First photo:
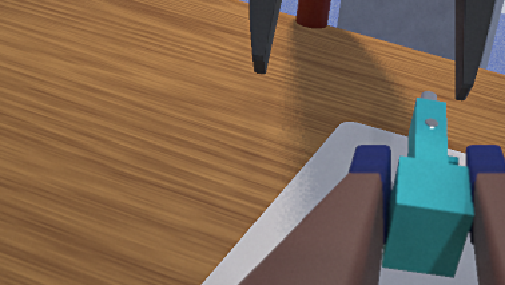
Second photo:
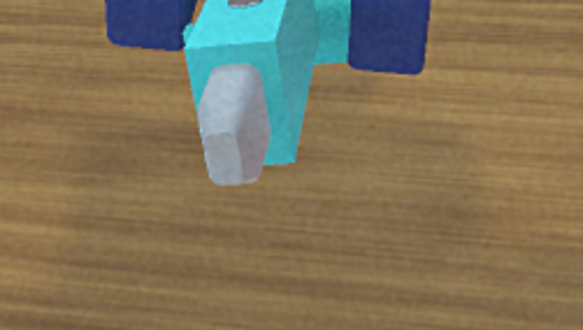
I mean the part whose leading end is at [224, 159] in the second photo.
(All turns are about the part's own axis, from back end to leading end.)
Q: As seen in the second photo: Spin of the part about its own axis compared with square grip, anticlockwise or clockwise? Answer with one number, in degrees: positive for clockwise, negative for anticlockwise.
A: -12
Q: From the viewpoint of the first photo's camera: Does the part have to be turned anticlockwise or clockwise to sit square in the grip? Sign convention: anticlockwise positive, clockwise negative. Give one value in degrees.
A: 12
